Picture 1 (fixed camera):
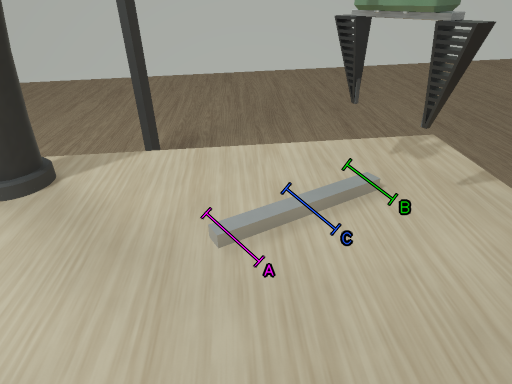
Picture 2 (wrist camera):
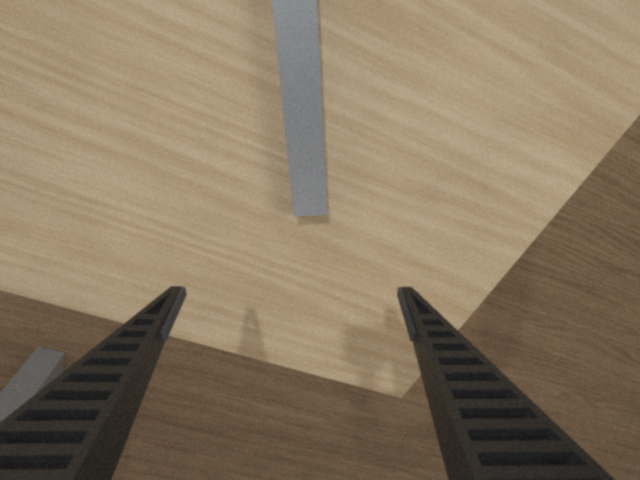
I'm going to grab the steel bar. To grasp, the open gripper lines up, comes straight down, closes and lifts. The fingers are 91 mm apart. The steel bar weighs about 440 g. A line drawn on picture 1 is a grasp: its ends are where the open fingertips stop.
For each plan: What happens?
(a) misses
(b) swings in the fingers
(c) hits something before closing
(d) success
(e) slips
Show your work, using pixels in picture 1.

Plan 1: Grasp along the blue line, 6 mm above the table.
Open fingertips: [286, 188] and [335, 229]
Way in: clear.
The fingers overlap it by 8 mm from their tips.
Width at the pads: 19 mm
Once gripped, the pads press on it head-on.
Weight: about 440 g
Center of mass: [302, 205], 6 mm horizontally from the middle of where it's gripped
The pads can hold that.
Answer: d
